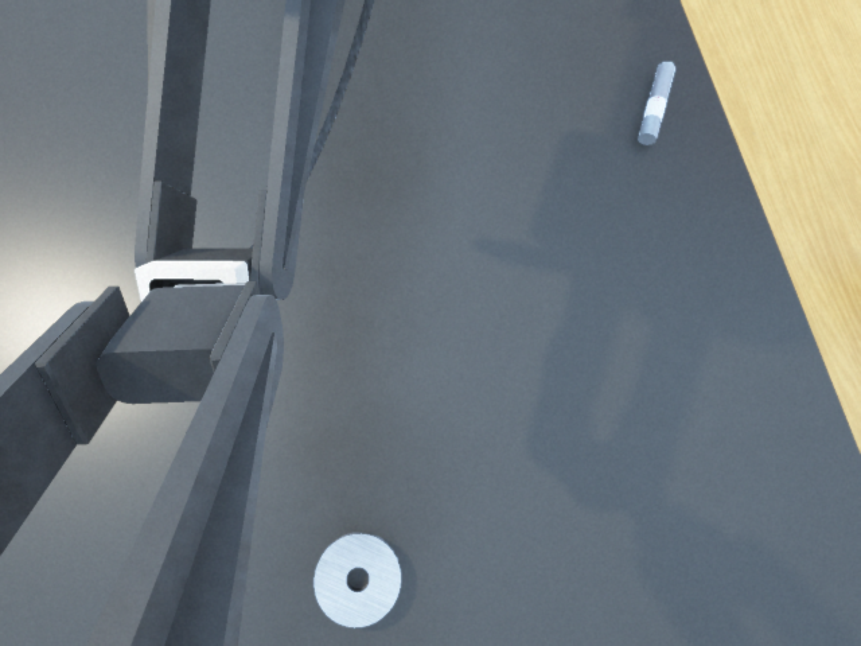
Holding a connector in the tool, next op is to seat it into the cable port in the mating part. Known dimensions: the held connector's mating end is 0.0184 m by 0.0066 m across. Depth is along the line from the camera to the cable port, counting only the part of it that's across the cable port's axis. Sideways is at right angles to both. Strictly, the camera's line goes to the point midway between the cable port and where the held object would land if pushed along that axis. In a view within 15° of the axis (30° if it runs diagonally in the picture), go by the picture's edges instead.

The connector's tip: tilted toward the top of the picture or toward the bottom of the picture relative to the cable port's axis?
Up
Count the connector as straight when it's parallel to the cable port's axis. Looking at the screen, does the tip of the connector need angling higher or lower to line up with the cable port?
Lower
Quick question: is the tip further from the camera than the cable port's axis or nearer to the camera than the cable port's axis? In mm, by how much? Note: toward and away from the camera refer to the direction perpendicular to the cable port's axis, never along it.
Nearer, 6.8 mm
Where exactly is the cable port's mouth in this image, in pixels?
(188, 293)
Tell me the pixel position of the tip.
(215, 296)
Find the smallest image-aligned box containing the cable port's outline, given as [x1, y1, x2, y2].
[147, 278, 229, 308]
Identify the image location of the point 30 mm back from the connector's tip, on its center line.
(168, 376)
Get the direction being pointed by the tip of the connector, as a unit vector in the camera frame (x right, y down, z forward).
[-0.05, -0.55, 0.84]
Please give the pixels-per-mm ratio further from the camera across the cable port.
3.8
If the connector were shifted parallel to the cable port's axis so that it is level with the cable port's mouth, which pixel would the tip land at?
(219, 293)
